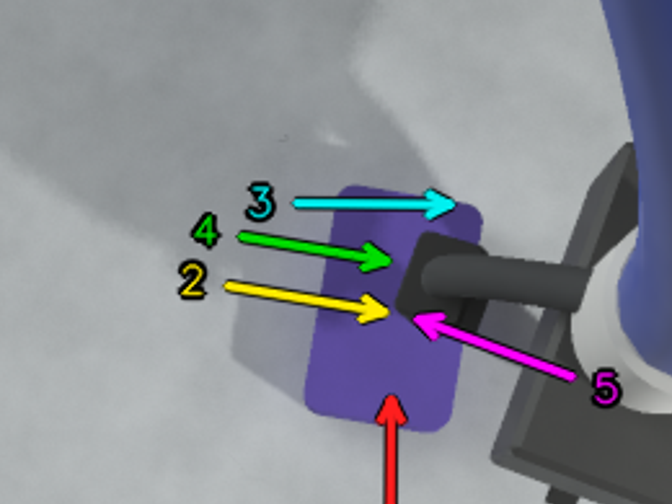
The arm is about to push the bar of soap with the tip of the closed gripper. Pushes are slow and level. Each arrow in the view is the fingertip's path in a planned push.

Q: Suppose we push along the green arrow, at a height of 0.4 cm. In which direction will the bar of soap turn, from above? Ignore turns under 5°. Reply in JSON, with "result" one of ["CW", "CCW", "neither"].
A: {"result": "CW"}

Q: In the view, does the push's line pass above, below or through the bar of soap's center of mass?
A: Above it

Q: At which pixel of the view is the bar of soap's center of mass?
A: (392, 310)

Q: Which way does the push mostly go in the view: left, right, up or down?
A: right
